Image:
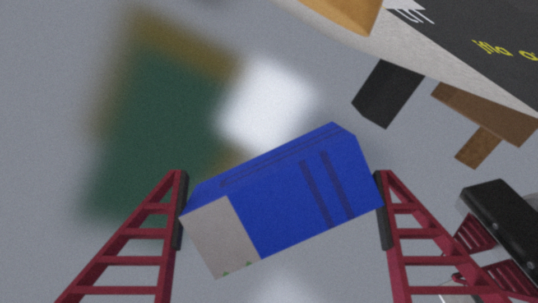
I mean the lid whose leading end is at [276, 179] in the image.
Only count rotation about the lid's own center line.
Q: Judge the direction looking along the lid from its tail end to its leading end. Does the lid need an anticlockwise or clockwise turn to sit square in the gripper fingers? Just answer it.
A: Clockwise
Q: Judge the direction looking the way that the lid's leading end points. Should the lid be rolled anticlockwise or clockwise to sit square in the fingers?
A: Clockwise
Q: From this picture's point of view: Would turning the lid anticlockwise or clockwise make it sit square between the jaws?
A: Clockwise
